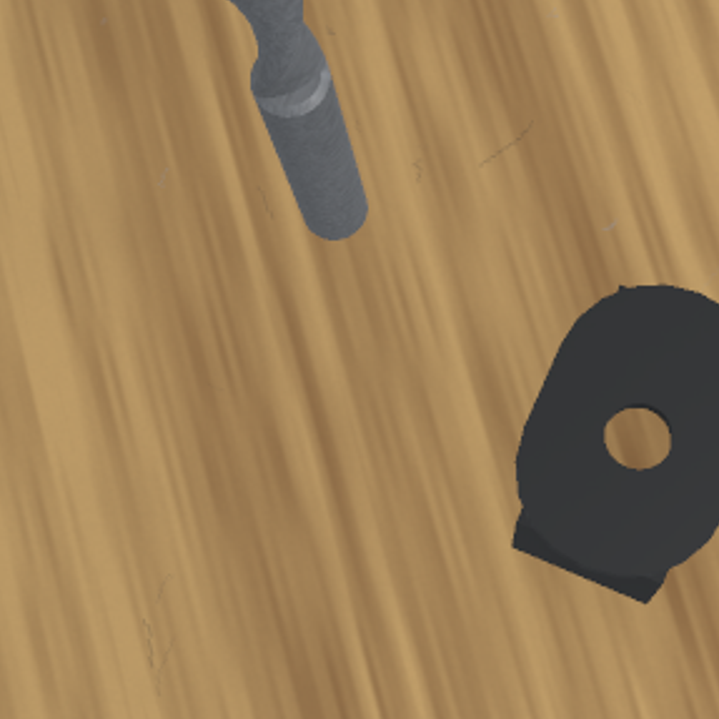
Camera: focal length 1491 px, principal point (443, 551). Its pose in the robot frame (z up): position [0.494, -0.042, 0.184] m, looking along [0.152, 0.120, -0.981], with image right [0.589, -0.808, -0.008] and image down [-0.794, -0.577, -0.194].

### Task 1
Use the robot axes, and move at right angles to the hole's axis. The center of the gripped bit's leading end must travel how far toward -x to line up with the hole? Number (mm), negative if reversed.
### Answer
-5.7

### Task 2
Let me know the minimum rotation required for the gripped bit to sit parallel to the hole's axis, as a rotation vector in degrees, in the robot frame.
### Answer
[1, 4, 0]

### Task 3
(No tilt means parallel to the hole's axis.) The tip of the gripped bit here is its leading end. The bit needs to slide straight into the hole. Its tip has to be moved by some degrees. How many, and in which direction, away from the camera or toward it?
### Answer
2.7 degrees, toward the camera.

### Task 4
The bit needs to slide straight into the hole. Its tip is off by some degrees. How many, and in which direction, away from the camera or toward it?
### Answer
2.7 degrees, away from the camera.

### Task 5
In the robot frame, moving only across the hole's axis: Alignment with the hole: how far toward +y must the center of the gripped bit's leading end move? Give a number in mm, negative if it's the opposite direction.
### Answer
-37.4

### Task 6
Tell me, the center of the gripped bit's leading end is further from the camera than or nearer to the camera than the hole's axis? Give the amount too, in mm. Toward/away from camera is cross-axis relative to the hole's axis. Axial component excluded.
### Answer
14.6 mm further

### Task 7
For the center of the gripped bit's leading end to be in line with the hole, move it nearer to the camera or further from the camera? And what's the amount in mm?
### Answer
14.6 mm nearer

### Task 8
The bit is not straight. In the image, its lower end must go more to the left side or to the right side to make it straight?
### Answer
left

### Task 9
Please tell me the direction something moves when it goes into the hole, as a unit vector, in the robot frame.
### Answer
[0.00, 0.00, -1.00]

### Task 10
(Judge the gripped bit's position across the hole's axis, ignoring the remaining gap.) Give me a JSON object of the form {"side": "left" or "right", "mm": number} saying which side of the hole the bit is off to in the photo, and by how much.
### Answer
{"side": "left", "mm": 34.9}

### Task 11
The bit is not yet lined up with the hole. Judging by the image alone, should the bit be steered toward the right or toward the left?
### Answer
Toward the right

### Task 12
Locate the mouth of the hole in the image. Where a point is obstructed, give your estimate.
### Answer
(638, 436)

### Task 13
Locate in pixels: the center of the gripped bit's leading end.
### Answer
(335, 211)

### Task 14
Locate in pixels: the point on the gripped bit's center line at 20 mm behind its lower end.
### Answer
(306, 127)

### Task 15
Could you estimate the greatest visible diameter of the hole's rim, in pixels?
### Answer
69

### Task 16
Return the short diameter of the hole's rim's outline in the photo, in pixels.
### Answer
65

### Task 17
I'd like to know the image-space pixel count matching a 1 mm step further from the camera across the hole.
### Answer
8.3

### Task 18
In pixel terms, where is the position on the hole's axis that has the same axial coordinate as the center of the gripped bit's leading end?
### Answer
(667, 372)

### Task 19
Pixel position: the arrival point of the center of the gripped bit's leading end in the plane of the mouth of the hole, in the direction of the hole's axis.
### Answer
(351, 294)
